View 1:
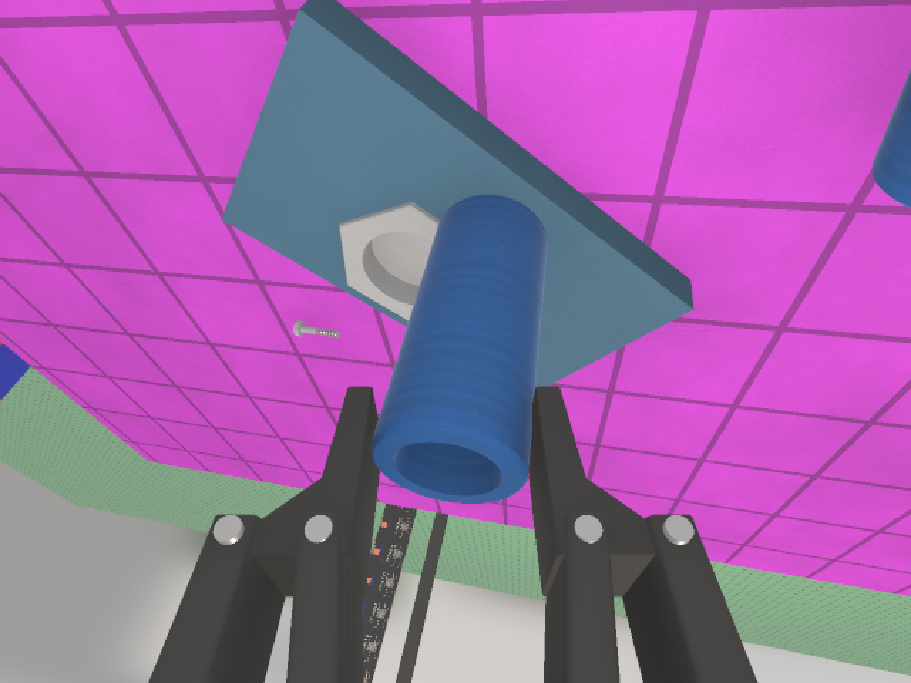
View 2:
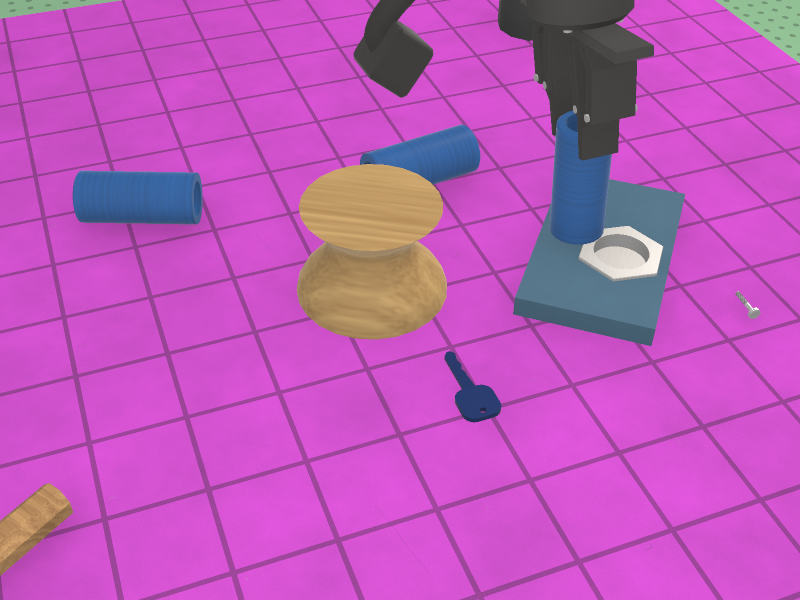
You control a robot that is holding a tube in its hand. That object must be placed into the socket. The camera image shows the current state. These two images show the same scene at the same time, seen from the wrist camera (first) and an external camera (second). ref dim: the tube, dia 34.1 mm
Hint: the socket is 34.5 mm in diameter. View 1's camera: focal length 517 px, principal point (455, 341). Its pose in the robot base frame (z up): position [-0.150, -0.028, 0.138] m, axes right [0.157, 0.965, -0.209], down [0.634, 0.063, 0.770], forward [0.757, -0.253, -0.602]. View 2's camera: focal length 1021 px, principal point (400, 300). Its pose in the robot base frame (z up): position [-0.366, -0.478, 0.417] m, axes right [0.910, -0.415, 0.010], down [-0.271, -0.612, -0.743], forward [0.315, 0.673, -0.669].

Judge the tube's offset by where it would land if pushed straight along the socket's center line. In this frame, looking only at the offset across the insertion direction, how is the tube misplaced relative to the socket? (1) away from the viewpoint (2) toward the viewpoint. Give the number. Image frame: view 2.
1
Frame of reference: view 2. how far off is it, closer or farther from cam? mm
farther, 14 mm
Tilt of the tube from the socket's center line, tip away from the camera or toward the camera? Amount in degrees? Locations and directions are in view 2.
Toward, 1 degree
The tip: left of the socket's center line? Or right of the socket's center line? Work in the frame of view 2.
Left
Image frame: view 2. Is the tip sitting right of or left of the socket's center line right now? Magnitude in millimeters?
Left, 30 mm
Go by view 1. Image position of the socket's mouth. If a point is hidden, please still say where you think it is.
(410, 271)
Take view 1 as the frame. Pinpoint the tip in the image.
(491, 242)
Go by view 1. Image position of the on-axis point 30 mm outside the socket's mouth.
(385, 338)
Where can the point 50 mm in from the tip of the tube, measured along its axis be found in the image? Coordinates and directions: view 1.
(466, 371)
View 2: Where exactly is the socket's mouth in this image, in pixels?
(621, 251)
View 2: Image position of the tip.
(576, 228)
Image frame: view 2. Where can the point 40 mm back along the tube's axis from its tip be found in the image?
(581, 175)
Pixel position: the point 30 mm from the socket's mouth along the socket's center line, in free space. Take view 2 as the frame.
(629, 212)
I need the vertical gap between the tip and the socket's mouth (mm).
1 mm
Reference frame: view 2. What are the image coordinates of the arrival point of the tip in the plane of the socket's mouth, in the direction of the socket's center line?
(576, 229)
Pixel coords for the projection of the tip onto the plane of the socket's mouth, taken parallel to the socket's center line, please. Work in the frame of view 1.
(491, 240)
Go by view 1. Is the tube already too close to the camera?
Yes
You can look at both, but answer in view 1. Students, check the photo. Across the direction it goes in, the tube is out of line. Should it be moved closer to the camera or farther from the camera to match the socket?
Farther
